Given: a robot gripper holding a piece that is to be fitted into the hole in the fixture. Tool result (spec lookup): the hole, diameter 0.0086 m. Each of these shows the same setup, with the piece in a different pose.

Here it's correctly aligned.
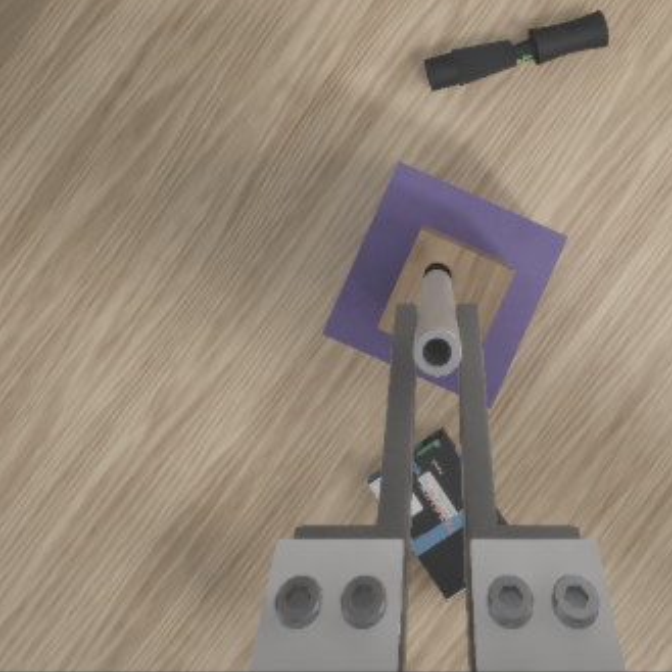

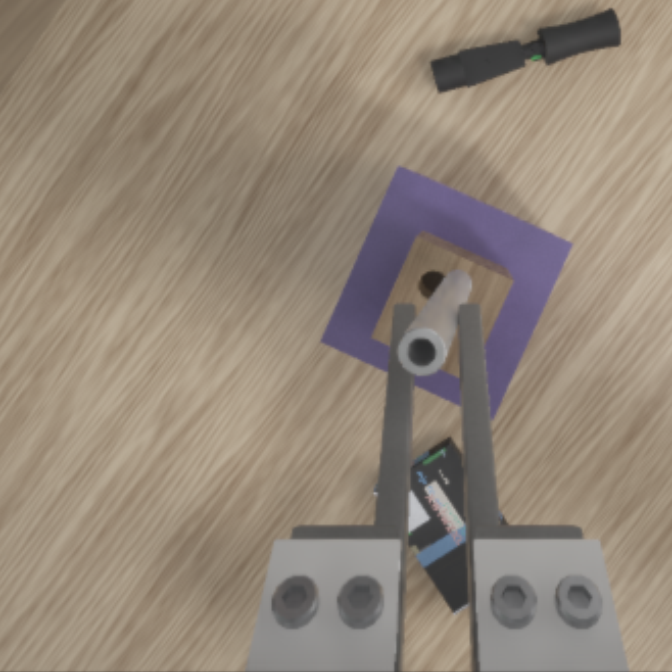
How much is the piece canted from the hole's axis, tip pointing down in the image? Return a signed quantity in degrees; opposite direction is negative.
0

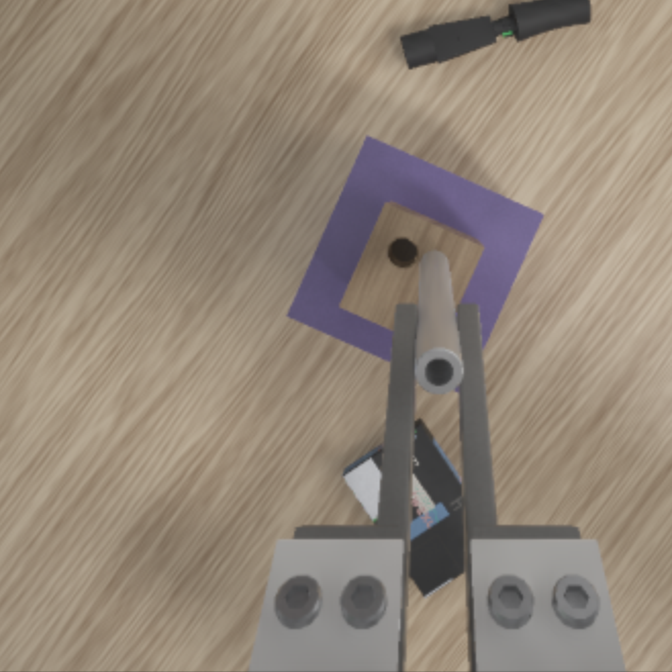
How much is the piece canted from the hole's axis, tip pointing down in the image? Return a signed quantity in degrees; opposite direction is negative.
-7

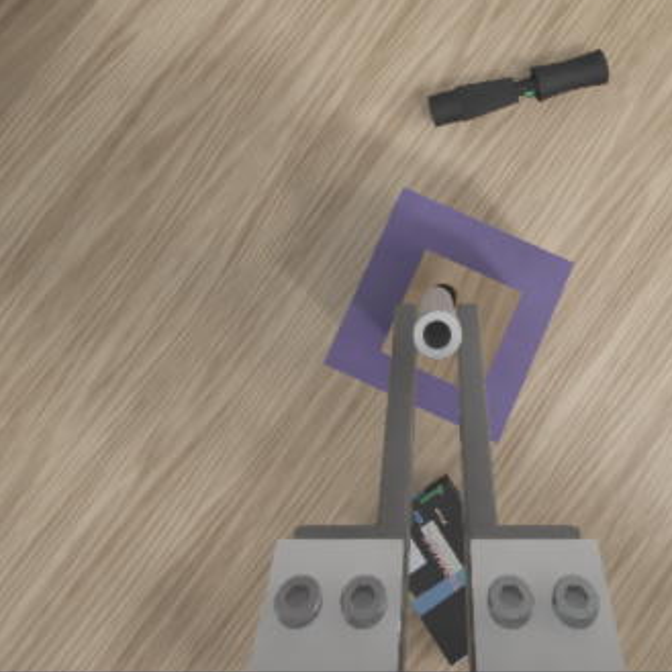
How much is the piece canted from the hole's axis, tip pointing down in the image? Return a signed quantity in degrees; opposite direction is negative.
0

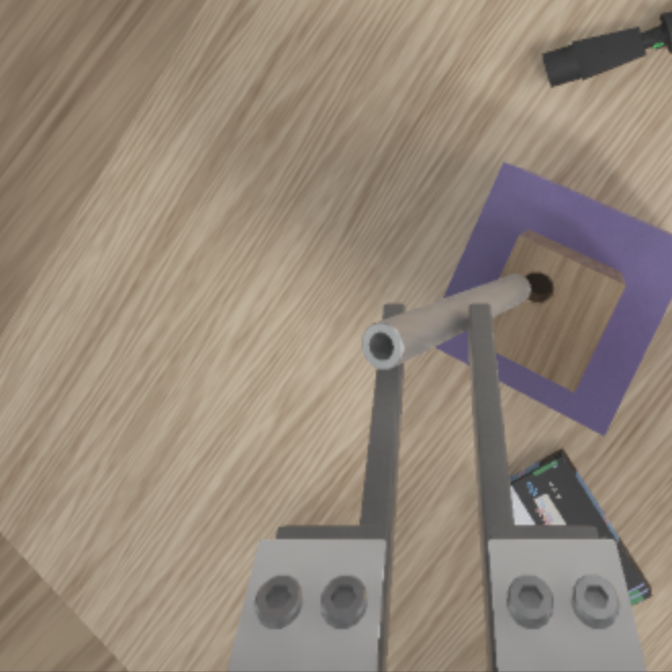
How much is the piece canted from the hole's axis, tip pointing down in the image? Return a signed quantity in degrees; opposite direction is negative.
0

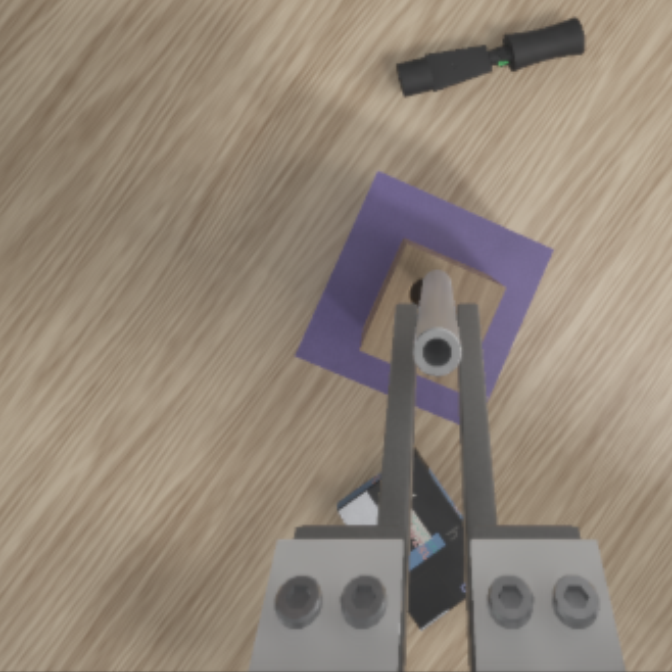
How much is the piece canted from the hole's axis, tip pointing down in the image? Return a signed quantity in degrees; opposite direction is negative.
-1
